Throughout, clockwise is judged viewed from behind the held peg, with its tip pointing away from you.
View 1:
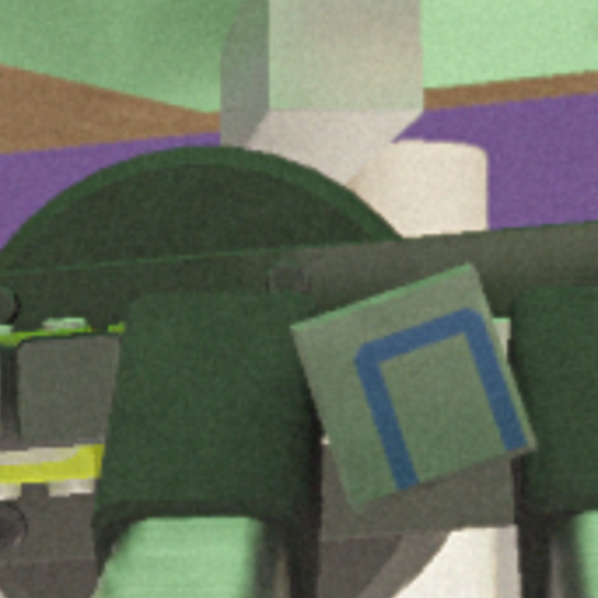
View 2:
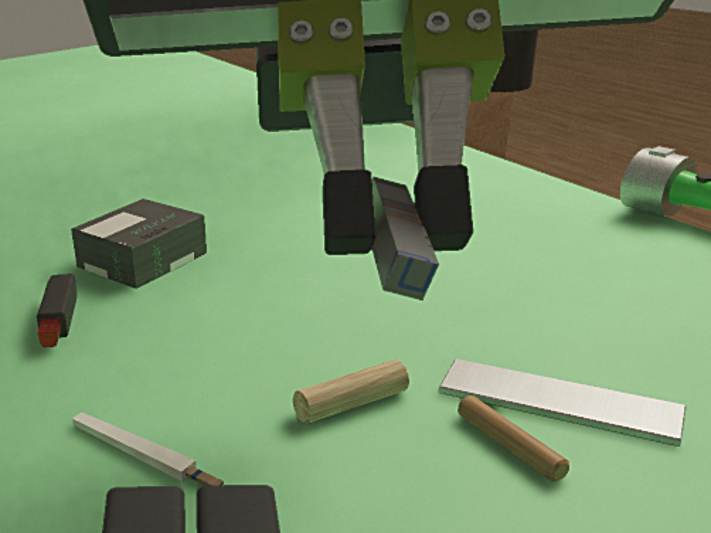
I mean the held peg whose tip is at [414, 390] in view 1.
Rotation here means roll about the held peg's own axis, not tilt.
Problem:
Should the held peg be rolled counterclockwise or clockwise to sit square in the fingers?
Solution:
clockwise
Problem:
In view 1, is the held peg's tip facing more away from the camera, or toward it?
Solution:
away
